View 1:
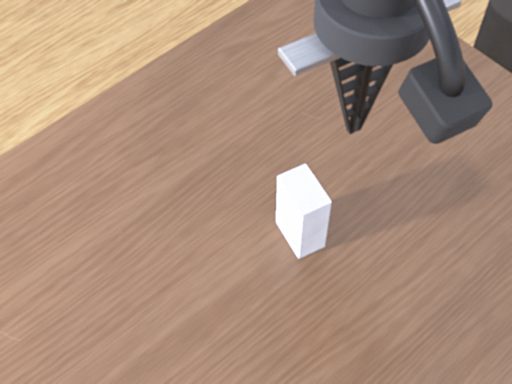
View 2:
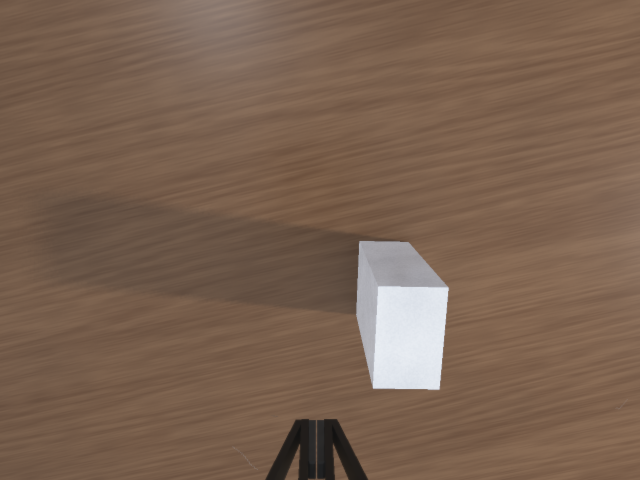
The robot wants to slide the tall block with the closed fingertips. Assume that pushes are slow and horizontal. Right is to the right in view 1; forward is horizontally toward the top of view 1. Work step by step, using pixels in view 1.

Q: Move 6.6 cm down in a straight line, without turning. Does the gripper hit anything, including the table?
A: Path of the gripper's tip: [353, 130] to [345, 179]
Height above the table: 13.6 cm to 7.1 cm
Nothing is in the way.
Answer: No.
